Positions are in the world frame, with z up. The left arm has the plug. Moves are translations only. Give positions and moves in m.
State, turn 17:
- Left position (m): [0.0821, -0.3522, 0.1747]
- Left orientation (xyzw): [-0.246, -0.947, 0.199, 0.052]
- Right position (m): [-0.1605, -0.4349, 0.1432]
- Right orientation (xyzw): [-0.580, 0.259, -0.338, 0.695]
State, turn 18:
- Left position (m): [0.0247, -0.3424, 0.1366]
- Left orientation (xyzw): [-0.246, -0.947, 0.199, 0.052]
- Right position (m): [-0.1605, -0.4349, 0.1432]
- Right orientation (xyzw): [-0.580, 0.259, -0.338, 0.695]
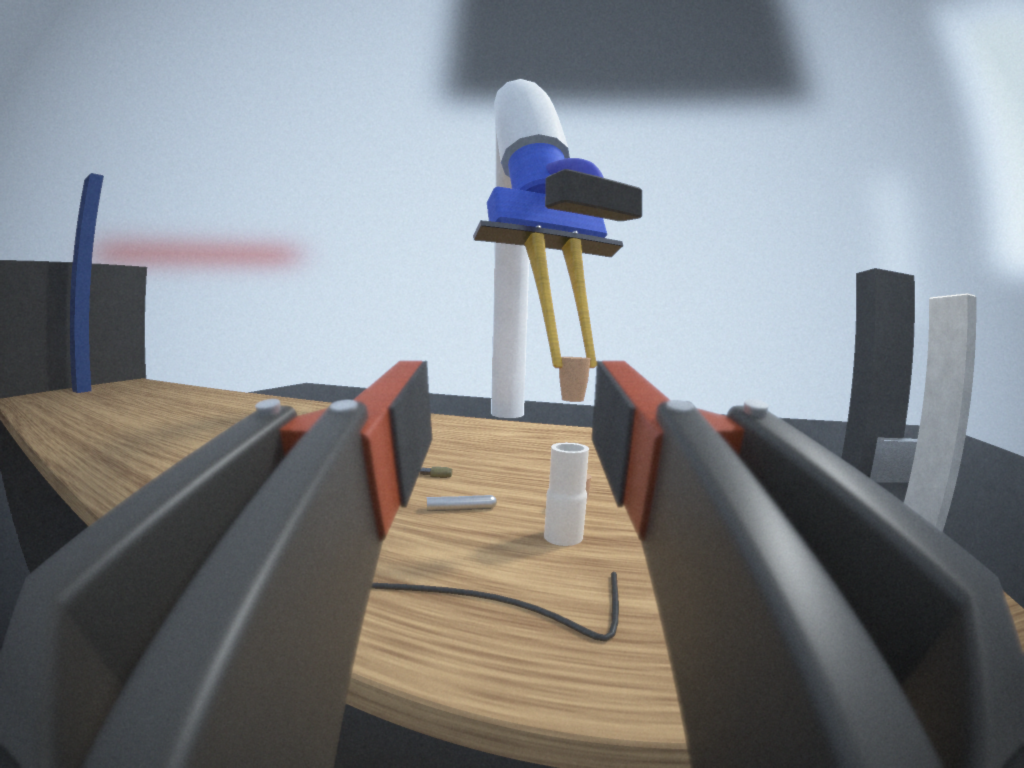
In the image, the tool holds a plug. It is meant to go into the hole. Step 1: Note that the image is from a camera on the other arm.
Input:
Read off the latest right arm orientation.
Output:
[-0.580, 0.259, -0.338, 0.695]
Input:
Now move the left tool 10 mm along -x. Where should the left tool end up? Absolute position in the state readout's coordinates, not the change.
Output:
[0.0147, -0.3424, 0.1366]
